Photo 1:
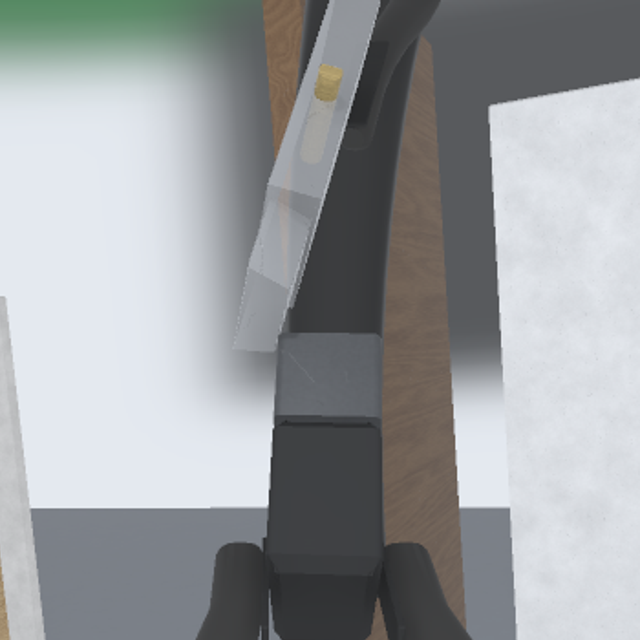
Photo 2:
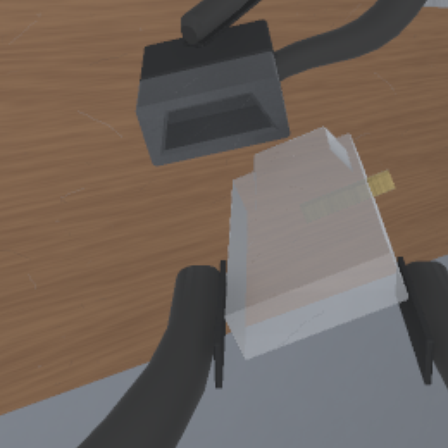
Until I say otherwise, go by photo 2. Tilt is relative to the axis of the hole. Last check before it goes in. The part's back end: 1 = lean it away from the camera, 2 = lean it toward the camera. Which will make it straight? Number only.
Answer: 1
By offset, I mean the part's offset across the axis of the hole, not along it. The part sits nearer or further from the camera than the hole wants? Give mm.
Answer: Further, 9 mm.
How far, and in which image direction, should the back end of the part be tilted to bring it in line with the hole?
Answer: 2.0° to the right
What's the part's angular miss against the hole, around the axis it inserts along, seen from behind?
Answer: 10.6 degrees counterclockwise
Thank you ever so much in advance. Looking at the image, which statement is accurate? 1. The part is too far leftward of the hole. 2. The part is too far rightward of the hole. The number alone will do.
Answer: 2
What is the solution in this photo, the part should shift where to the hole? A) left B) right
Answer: A
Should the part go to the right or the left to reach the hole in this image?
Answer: The left
